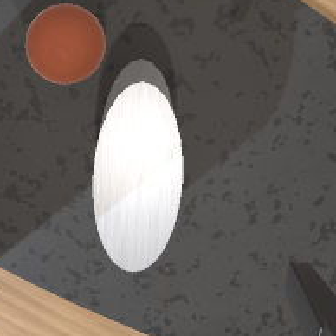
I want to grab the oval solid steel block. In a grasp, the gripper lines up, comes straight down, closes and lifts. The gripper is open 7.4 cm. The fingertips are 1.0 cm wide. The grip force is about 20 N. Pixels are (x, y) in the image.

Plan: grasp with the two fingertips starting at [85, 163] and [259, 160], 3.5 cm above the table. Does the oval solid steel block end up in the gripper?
Yes.
